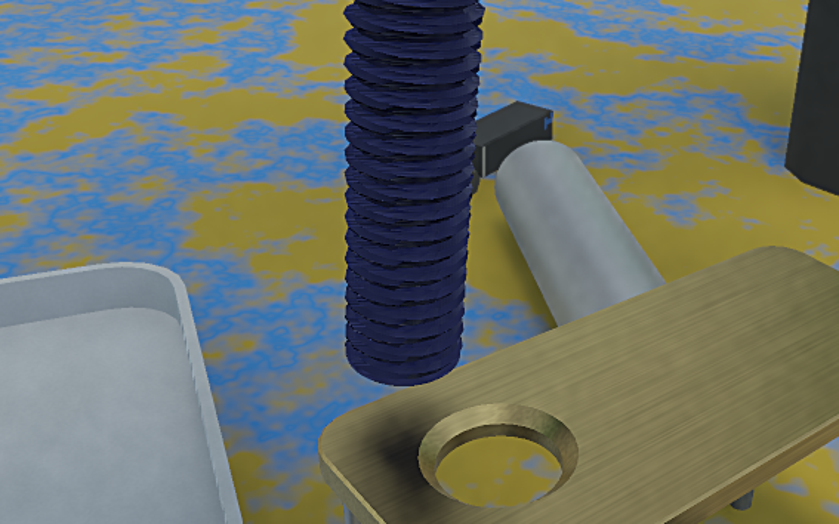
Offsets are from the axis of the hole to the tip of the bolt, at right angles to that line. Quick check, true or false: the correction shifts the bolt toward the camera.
True
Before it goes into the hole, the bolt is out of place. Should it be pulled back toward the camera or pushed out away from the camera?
Pulled back
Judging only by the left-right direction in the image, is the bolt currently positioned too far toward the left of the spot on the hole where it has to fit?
Yes
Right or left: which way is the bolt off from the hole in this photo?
It's off to the left.
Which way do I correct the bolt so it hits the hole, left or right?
right
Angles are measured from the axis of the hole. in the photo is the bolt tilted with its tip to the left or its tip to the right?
left
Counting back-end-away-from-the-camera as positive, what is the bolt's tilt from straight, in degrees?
-2 degrees
